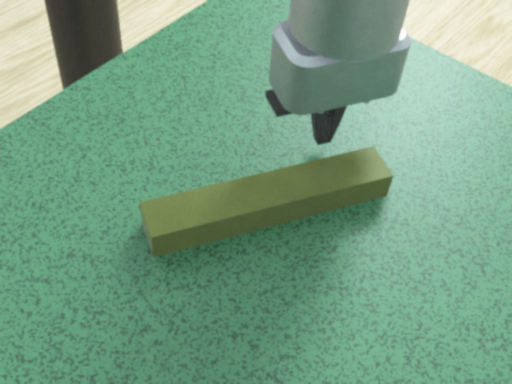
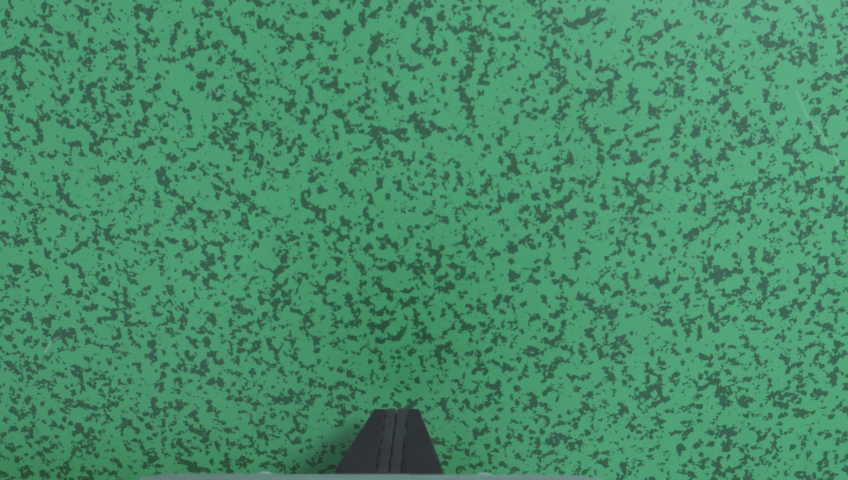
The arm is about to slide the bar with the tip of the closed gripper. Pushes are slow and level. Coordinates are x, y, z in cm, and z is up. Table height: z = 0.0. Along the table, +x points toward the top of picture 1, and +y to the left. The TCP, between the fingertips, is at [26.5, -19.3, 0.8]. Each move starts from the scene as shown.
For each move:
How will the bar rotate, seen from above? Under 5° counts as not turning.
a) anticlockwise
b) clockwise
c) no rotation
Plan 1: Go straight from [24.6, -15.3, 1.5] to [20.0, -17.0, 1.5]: b
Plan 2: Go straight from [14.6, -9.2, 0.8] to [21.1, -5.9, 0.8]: b
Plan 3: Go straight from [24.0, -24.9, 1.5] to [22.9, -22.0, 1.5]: c
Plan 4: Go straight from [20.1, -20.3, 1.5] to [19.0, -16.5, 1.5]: c
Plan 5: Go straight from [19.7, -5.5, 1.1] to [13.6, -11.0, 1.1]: a
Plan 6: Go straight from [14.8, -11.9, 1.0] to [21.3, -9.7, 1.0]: b
